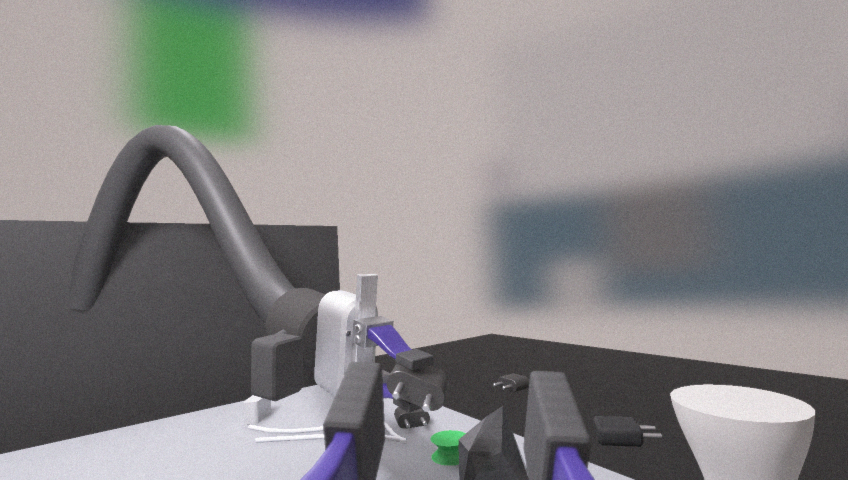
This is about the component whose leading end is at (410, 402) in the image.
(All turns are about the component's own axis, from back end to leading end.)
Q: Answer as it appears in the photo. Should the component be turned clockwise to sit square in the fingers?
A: no
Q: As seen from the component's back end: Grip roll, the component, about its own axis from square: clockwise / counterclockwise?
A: counterclockwise
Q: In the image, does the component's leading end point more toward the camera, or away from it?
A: toward
